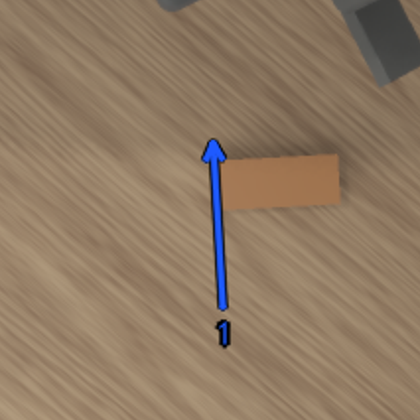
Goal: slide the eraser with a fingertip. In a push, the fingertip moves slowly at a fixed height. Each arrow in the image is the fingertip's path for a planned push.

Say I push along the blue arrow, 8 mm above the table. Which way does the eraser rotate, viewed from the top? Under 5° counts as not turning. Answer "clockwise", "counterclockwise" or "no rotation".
clockwise
